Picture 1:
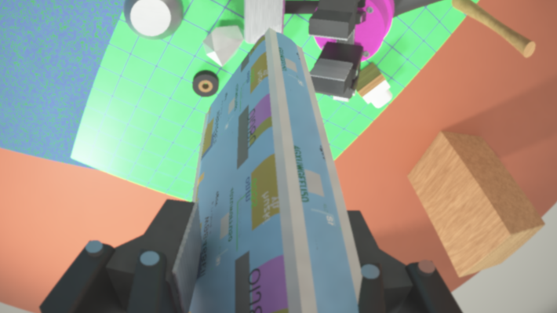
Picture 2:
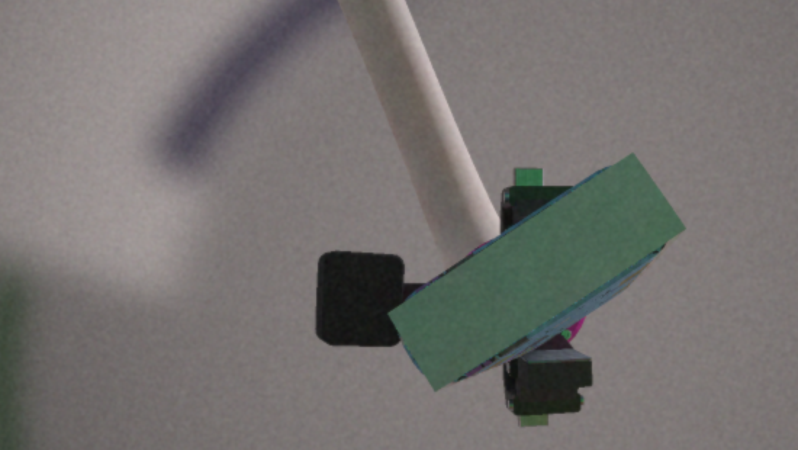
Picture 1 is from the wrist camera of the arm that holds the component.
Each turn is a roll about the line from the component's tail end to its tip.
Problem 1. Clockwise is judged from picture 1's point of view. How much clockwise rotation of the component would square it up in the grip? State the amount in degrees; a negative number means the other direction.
-32
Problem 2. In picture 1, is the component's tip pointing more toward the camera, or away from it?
Away
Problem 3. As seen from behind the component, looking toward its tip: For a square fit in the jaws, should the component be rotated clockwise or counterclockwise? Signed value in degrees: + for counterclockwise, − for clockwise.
+32
